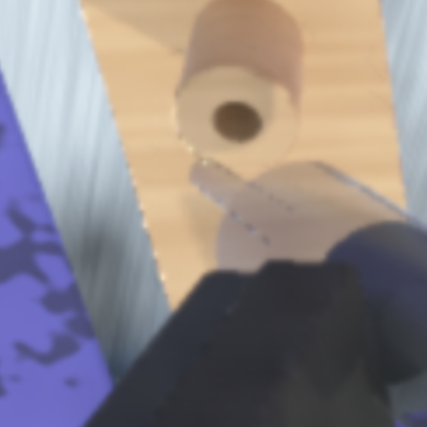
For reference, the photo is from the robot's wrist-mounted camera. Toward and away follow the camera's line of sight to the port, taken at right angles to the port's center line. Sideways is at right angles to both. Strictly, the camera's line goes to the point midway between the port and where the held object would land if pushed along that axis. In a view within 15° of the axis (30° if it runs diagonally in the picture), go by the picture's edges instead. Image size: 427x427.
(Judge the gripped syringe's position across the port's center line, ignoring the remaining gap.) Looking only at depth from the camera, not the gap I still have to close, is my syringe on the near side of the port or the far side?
It's on the far side.

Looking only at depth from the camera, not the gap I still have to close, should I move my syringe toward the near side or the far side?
Toward the near side.

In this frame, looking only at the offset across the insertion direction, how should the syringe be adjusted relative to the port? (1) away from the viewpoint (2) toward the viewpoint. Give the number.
2

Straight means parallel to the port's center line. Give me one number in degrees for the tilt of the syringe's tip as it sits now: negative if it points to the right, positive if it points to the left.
+30°

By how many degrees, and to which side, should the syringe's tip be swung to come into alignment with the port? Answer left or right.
30 degrees, right

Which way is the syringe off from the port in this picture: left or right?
left
